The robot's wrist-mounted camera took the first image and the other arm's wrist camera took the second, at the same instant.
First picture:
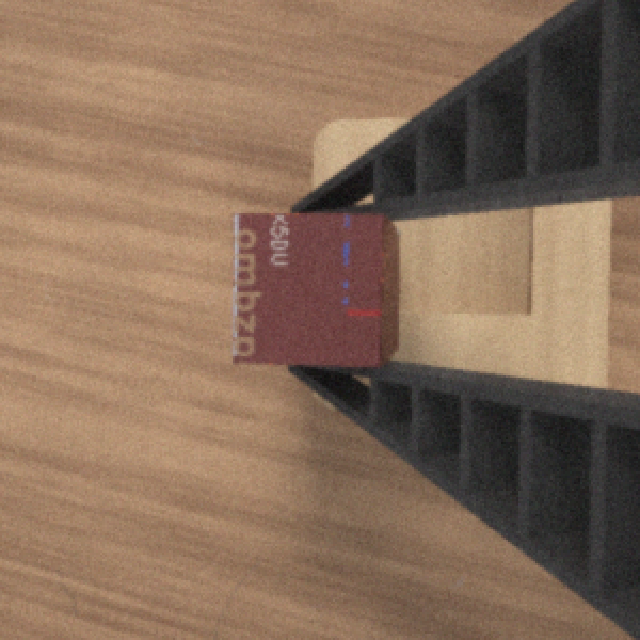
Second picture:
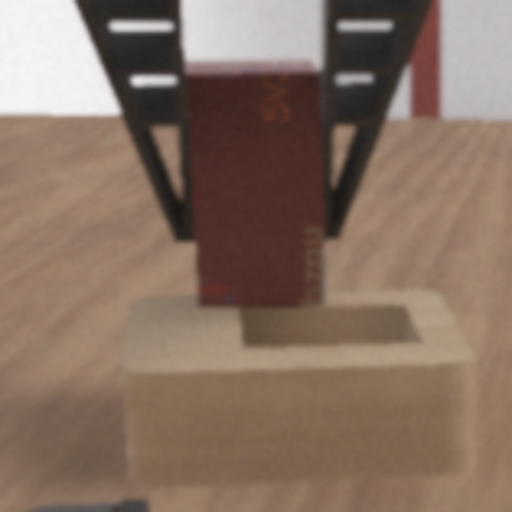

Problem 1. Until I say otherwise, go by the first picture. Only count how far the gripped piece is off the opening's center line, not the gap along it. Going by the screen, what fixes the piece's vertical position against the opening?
Bring it higher
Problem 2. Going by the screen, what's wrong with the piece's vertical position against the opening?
It's low
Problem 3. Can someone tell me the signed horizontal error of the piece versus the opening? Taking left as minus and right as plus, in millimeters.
-19 mm
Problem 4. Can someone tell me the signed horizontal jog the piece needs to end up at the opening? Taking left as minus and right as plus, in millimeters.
+19 mm
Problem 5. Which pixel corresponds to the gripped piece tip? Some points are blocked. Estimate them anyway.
[341, 290]
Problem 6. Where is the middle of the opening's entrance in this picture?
[452, 235]
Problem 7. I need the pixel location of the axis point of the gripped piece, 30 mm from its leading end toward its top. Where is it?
[313, 289]
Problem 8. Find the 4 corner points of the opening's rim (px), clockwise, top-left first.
[376, 157], [535, 155], [531, 315], [373, 312]
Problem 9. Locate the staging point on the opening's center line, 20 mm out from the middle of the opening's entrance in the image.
[452, 226]
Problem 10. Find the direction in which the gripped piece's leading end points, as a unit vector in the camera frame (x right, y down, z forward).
[0.15, -0.03, 0.99]
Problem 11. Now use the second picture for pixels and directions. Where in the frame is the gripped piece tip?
[260, 293]
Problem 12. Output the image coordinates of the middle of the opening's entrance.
[327, 325]
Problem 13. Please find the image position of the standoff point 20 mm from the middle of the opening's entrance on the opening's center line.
[324, 195]
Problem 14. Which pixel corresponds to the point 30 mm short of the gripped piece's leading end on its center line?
[252, 104]
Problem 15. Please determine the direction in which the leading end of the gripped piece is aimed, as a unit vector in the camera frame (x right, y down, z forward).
[-0.01, 0.94, 0.33]
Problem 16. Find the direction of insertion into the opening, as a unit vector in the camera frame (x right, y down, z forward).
[-0.01, 0.94, 0.33]
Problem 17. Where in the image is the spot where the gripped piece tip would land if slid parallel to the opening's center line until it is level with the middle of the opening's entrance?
[260, 300]
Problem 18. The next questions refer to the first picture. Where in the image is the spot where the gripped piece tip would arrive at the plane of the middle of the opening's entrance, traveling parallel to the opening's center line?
[342, 290]
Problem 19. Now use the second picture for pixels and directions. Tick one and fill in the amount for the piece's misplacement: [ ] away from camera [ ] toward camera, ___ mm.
Away from camera, 18 mm
